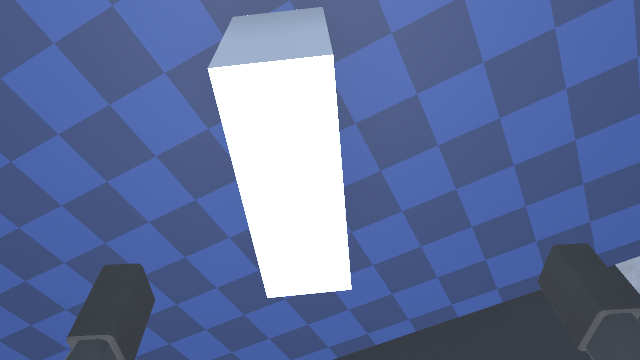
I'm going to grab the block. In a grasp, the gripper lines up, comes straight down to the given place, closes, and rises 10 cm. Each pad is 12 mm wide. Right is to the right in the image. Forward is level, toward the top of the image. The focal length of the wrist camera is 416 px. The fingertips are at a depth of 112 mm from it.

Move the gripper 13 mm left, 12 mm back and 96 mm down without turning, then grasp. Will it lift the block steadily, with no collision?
Yes
